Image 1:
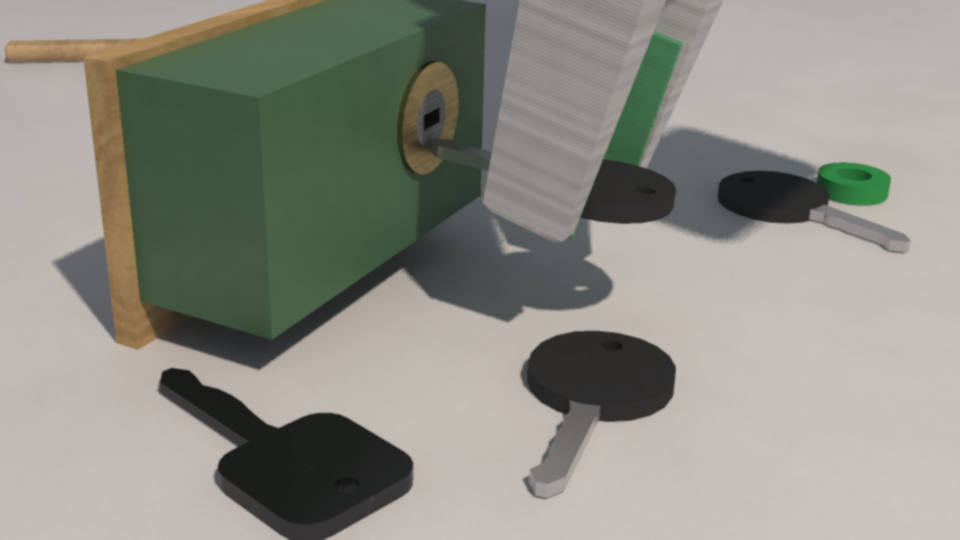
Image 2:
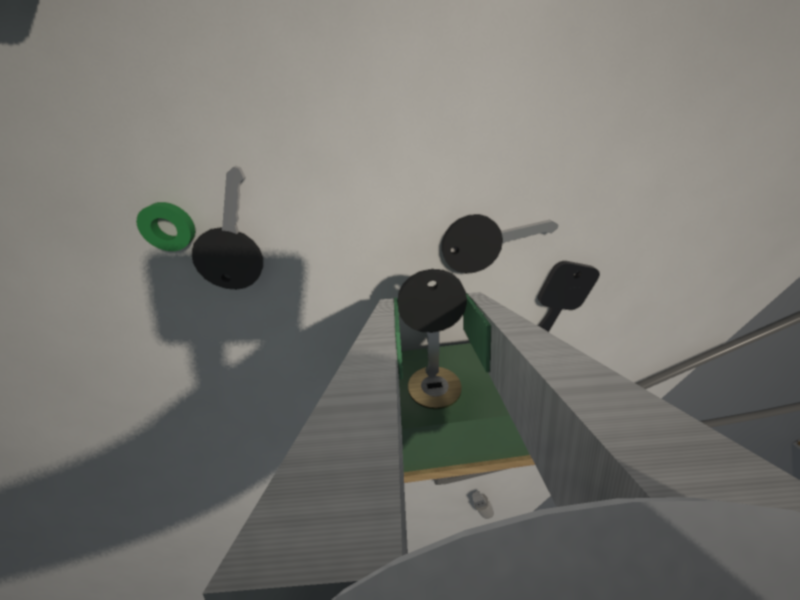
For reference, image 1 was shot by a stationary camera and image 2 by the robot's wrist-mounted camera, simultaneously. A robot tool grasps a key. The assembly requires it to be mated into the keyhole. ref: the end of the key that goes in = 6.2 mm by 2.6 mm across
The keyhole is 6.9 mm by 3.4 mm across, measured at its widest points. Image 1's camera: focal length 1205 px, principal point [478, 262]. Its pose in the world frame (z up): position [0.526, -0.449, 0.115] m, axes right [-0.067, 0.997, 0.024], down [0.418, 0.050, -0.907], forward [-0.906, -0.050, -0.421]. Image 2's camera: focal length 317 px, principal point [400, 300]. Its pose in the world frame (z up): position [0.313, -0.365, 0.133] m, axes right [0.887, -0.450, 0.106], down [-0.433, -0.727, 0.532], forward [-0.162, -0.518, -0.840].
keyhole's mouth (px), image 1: [431, 118]
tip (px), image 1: [432, 145]
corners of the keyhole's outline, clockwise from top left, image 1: [423, 115], [439, 106], [439, 122], [423, 131]
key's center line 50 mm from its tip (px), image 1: [655, 202]
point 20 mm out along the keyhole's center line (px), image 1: [517, 135]
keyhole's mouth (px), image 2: [434, 385]
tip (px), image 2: [431, 375]
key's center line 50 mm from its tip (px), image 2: [431, 278]
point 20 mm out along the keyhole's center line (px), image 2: [434, 351]
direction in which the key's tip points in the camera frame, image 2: [0.05, 0.86, 0.50]
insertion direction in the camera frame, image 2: [0.05, 0.84, 0.54]
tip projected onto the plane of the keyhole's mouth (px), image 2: [431, 375]
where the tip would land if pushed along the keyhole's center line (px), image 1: [431, 145]
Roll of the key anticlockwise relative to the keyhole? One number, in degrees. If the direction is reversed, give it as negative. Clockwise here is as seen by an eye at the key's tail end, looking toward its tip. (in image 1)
-3
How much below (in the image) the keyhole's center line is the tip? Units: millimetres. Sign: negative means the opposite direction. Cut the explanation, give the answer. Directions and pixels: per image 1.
+5
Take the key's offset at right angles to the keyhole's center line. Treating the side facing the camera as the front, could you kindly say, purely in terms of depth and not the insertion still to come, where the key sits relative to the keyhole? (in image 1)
Behind it
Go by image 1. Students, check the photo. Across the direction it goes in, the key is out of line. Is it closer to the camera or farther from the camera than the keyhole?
Farther
